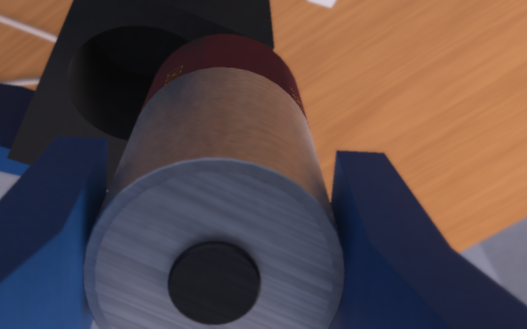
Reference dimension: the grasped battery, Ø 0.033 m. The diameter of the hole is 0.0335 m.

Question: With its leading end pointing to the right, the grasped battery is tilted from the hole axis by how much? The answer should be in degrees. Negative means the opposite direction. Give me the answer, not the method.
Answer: 3
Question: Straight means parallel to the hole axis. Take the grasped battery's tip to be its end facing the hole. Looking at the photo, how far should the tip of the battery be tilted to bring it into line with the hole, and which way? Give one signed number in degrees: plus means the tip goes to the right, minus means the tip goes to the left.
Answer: -3°
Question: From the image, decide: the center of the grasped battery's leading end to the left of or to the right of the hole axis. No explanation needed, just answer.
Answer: right
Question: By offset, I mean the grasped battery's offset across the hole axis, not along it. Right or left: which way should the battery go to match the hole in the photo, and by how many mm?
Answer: Left, 19 mm
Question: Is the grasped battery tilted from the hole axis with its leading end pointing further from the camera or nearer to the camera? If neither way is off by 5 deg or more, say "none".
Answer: further
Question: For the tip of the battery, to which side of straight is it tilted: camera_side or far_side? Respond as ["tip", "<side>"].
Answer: ["tip", "far_side"]
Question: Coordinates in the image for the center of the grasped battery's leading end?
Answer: (224, 106)
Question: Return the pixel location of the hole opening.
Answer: (142, 87)
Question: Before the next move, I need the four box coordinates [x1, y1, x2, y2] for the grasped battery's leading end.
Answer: [149, 33, 299, 174]
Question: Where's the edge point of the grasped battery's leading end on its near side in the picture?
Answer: (235, 34)
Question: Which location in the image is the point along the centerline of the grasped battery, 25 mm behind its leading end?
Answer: (222, 155)
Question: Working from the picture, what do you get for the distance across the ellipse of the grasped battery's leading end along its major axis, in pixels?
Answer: 151
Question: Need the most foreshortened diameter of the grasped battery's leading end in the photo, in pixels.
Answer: 140
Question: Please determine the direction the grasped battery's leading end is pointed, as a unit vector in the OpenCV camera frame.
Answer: [-0.03, -0.25, 0.97]
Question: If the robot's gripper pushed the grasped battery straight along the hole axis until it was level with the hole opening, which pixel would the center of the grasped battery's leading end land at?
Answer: (225, 88)
